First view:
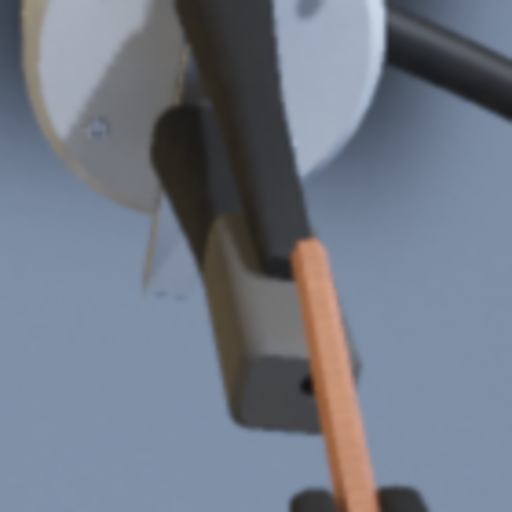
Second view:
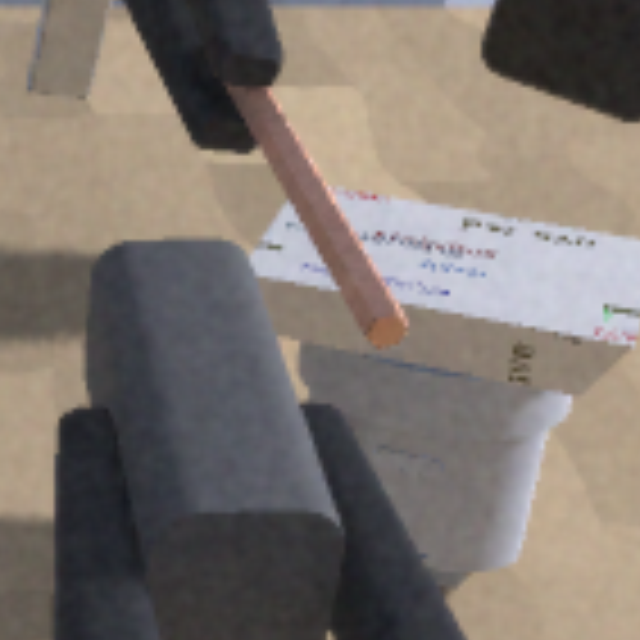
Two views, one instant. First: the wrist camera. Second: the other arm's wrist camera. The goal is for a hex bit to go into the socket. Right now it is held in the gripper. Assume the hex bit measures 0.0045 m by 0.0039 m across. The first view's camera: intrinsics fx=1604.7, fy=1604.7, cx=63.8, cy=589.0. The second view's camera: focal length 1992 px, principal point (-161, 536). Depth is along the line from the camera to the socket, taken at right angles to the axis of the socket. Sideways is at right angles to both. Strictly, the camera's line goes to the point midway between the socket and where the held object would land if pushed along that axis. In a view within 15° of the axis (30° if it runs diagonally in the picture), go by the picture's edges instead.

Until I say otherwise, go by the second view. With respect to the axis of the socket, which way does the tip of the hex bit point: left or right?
right

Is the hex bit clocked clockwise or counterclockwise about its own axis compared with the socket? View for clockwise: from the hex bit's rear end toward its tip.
counterclockwise

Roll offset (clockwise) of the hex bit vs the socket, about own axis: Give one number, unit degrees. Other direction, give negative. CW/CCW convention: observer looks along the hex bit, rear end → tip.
-17

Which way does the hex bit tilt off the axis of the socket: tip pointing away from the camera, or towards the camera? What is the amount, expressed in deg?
0°

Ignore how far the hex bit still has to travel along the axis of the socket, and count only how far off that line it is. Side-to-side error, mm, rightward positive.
16.8 mm

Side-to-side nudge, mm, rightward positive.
-16.8 mm

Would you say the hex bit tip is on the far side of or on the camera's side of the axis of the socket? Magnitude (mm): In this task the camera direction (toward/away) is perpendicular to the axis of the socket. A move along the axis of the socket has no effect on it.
13.6 mm to the far side
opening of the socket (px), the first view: (315, 386)
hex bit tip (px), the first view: (308, 252)
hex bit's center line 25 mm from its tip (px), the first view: (328, 356)
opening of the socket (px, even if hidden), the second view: (181, 288)
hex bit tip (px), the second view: (387, 331)
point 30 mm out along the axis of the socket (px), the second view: (139, 139)
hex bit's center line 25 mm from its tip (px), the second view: (318, 211)
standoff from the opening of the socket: 1.0 mm
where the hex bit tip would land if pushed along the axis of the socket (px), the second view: (390, 336)
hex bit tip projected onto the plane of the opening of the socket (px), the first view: (307, 249)

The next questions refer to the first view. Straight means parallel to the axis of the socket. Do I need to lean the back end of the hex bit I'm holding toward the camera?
Yes.

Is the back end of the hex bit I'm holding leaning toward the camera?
No.

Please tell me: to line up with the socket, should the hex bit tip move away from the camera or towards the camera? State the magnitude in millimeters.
21.2 mm away

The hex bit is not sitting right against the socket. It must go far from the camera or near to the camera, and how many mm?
Far from the camera, by 21.2 mm.
